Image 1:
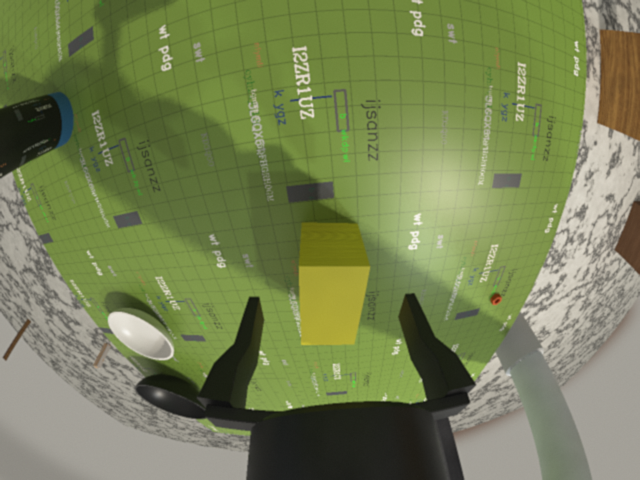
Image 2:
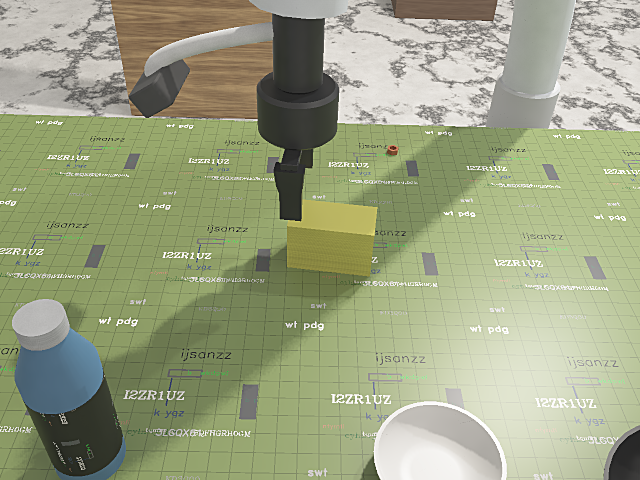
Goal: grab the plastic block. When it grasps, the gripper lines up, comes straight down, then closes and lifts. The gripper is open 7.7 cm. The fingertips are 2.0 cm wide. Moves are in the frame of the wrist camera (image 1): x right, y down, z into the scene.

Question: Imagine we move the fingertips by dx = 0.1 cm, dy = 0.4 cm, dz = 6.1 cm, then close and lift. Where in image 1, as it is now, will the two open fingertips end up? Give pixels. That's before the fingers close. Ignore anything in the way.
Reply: (280, 293) and (378, 291)

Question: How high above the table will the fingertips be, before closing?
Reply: 3.3 cm

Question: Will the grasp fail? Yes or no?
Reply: No

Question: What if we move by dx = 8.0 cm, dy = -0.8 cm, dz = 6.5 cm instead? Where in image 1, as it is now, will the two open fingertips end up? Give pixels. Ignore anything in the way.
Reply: (382, 277) and (464, 273)
